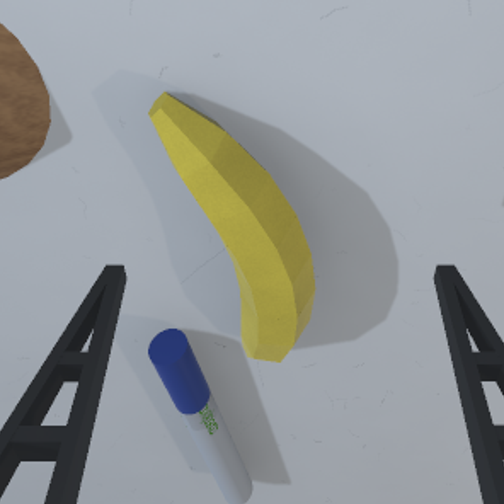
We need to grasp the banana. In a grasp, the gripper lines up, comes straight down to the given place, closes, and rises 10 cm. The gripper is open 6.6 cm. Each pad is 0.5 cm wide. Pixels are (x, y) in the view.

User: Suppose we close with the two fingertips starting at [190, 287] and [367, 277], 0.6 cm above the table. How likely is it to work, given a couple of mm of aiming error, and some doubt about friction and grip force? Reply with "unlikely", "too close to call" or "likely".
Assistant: likely
